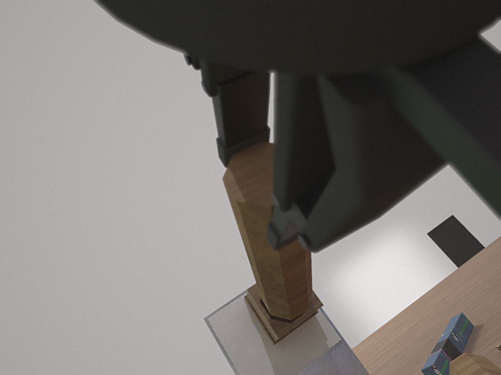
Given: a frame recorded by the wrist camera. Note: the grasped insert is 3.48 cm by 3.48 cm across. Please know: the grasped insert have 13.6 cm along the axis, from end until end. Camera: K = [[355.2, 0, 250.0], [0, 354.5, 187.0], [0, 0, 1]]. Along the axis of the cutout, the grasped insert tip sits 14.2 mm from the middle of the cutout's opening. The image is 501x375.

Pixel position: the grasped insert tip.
(286, 294)
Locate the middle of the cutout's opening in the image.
(285, 297)
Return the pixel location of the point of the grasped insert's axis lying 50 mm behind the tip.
(281, 262)
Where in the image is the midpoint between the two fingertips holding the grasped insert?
(267, 189)
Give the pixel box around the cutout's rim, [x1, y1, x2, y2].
[261, 273, 308, 322]
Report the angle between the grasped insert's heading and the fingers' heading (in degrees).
15 deg
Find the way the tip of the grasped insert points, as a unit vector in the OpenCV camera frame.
[0.15, 0.62, 0.77]
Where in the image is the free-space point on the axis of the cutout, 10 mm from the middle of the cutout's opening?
(286, 294)
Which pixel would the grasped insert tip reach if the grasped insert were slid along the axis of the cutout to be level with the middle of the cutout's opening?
(284, 297)
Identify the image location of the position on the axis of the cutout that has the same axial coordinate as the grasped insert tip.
(286, 293)
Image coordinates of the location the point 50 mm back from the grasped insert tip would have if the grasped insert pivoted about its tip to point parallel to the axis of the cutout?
(294, 279)
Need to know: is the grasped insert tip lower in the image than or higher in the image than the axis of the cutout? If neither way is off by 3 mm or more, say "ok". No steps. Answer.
ok
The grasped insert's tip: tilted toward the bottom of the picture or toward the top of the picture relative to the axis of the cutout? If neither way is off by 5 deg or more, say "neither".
Down
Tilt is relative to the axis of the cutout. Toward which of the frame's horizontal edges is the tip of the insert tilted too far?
Toward the bottom edge
